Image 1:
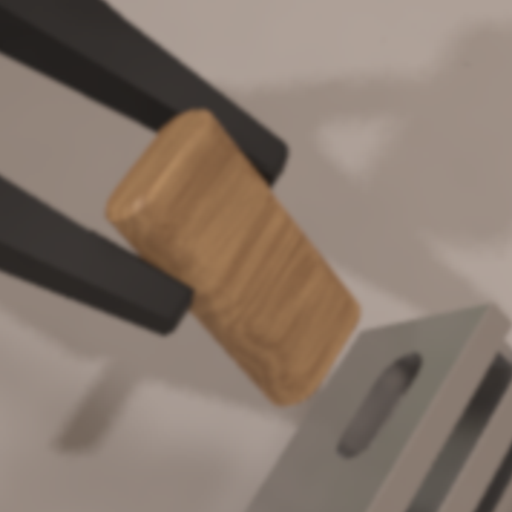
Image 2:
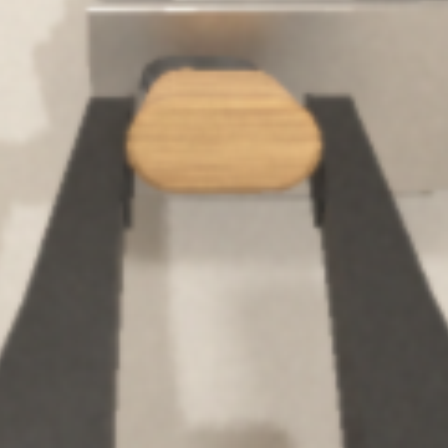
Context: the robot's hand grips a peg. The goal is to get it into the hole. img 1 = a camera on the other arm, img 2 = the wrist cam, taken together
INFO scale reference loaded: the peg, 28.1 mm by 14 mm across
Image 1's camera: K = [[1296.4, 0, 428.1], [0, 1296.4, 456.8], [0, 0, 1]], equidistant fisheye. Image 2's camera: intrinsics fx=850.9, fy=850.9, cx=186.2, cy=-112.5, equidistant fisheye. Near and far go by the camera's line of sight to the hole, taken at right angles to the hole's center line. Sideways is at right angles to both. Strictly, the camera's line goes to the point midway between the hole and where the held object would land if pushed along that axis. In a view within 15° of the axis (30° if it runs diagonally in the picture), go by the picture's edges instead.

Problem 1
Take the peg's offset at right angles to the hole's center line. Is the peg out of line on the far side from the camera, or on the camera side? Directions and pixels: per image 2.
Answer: On the camera side, 2.9 mm.
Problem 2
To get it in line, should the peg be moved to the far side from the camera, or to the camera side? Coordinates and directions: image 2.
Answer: To the far side from the camera, 2.9 mm.
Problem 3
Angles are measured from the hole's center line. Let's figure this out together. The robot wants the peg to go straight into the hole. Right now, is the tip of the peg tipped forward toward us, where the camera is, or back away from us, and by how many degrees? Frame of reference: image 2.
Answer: Back away from us, 12 degrees.
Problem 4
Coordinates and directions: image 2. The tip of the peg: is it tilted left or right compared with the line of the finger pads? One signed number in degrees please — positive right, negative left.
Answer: 1
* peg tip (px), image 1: (317, 355)
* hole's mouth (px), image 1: (379, 404)
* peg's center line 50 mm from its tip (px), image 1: (167, 176)
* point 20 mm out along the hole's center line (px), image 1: (315, 341)
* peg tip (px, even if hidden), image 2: (215, 103)
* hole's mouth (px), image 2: (201, 87)
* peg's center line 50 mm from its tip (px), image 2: (223, 143)
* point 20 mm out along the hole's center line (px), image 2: (199, 117)
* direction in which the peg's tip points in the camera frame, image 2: [0.01, 0.13, 0.99]
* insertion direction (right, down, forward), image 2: [0.03, -0.09, 1.00]
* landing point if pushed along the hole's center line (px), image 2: (215, 75)
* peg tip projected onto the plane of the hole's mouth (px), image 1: (380, 416)
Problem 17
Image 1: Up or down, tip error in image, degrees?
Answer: Down 5°
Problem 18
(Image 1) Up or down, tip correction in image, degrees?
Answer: Up 5°
